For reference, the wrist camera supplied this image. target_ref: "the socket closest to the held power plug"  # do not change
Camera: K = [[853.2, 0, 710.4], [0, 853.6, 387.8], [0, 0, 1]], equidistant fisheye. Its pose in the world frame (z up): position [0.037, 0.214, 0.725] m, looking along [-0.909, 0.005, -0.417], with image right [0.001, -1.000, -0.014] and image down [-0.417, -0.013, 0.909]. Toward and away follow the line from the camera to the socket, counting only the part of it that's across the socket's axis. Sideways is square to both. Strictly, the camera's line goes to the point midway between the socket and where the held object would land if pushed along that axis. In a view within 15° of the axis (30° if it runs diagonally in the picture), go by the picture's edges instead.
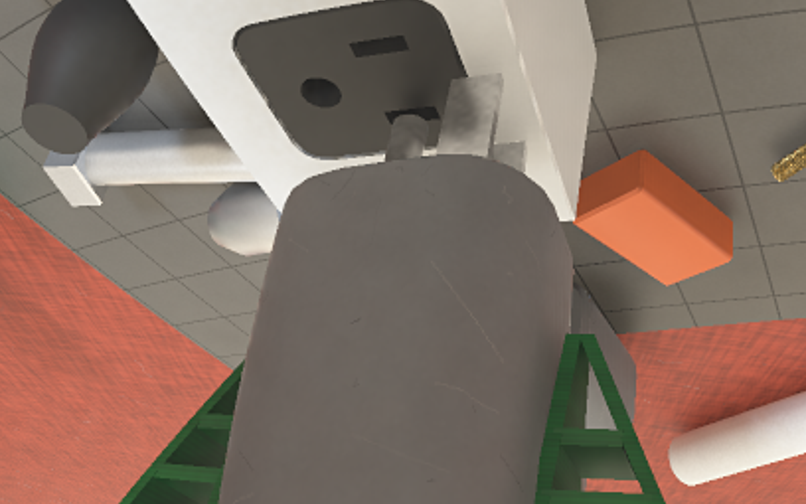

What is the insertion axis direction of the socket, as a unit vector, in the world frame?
[0.00, 0.00, -1.00]
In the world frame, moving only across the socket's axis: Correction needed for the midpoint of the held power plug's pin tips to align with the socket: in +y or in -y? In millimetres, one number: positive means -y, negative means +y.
-11.6
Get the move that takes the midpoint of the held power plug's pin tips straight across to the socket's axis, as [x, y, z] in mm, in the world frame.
[5.7, 11.6, 0.0]
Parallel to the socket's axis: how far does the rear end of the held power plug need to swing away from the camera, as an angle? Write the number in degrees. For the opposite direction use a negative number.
1.4
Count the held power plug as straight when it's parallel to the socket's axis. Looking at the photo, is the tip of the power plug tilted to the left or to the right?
To the left.
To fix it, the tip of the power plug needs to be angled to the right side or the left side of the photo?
It needs to be angled to the right side.
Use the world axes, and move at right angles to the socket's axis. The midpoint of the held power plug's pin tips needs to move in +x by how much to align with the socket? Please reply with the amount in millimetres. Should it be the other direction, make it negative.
5.7
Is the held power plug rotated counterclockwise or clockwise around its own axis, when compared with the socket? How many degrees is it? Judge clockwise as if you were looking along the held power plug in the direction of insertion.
0.0°
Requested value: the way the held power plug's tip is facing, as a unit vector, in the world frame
[0.00, 0.04, -1.00]
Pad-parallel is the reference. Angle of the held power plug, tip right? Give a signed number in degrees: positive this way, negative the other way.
-4.7
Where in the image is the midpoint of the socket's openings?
(360, 87)
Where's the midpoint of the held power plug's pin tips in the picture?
(453, 117)
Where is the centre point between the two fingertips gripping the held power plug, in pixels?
(425, 342)
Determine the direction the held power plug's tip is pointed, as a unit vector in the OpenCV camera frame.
[-0.03, -0.91, 0.42]
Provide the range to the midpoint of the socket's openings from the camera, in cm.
11.3 cm
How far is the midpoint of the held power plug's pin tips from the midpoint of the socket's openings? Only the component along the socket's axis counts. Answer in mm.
1.2 mm
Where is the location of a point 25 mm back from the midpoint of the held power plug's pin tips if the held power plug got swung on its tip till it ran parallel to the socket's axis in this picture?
(415, 283)
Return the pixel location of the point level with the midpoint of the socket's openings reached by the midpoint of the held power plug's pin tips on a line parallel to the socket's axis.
(455, 111)
